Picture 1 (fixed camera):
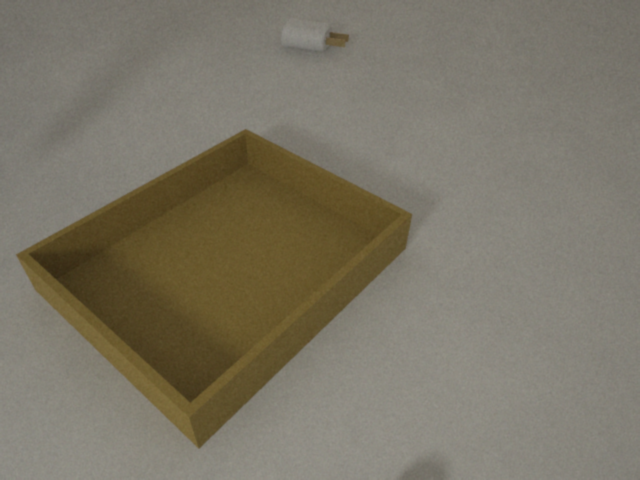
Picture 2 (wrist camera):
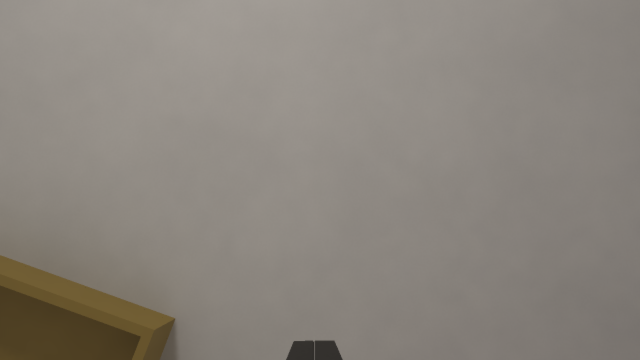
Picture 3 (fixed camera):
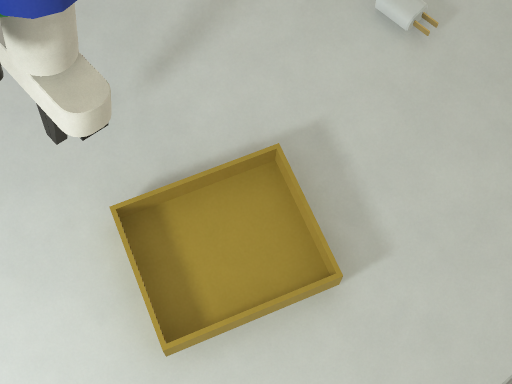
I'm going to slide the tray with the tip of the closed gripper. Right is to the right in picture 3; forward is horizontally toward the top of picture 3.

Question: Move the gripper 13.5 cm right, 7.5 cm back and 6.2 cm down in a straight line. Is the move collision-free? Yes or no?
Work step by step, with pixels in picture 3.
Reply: Path of the gripper's tip: (56, 136) to (228, 252)
Height above the table: 5.2 cm to -0.9 cm
After 7.5 cm, a finger hits the tray at (138, 196).
Answer: No
